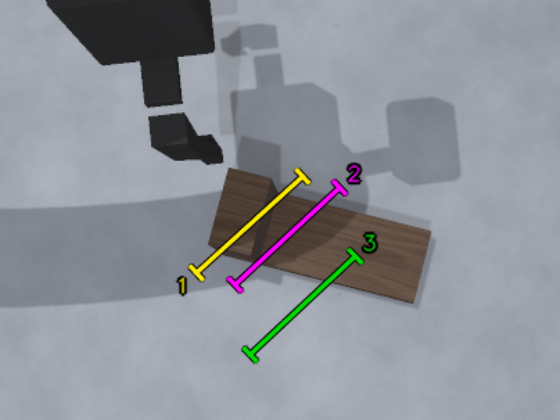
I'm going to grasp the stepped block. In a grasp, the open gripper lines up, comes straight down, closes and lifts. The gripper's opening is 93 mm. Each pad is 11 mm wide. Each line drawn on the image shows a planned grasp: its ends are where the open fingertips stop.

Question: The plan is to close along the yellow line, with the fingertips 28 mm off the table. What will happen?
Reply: It's held firmly, and lifts cleanly.
